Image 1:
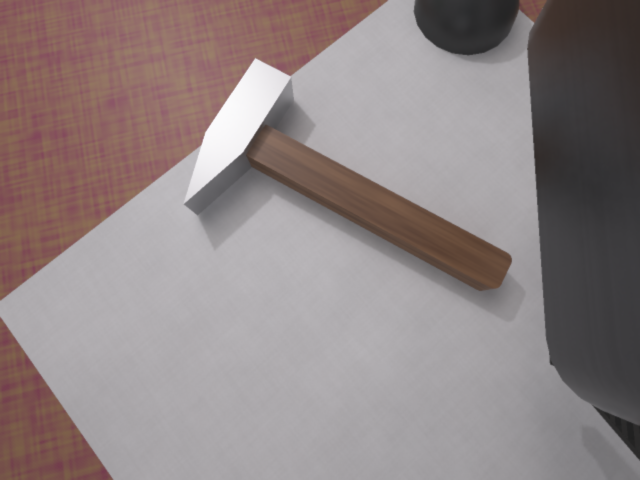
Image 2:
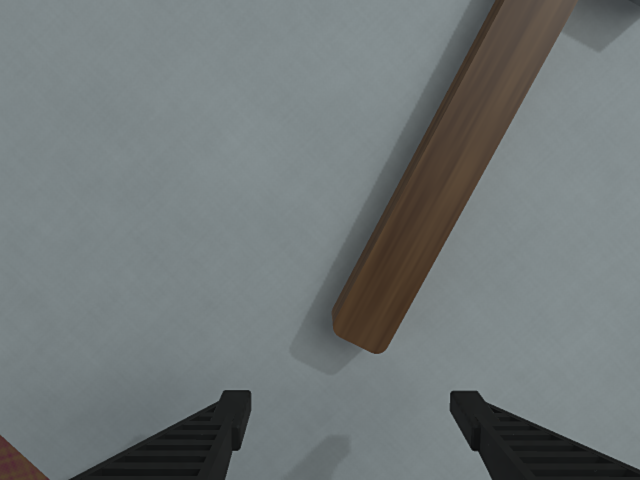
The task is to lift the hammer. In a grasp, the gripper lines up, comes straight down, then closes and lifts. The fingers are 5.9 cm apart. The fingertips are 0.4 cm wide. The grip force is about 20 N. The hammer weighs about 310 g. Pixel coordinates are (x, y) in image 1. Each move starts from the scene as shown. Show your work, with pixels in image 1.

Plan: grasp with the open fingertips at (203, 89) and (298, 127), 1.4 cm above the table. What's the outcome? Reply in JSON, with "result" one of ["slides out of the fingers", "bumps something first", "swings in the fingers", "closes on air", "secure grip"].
Way in: clear.
The fingers overlap it by 0.8 cm from their tips.
Width at the pads: 2.2 cm
Once gripped, the pads press on it about 5° from head-on.
Weight: about 310 g
Center of mass: (255, 137), 1.5 cm horizontally from the middle of where it's gripped
The pads can hold that.
Answer: {"result": "secure grip"}

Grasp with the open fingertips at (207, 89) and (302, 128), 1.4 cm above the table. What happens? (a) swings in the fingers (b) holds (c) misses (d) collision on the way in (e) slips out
Way in: clear.
The fingers overlap it by 0.8 cm from their tips.
Width at the pads: 2.3 cm
Once gripped, the pads press on it about 5° from head-on.
Weight: about 310 g
Center of mass: (255, 137), 1.6 cm horizontally from the middle of where it's gripped
The pads can hold that.
Answer: b
